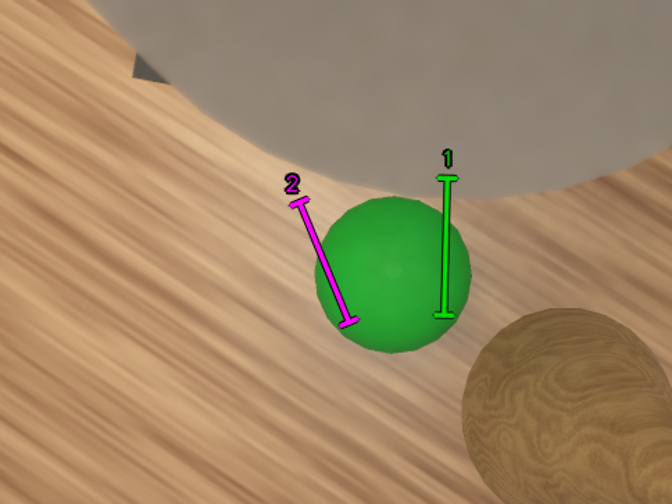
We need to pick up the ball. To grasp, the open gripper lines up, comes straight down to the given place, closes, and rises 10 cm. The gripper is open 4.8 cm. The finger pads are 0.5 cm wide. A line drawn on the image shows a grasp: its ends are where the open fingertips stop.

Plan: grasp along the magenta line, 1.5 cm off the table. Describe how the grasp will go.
A finger hits the ball on the way in.
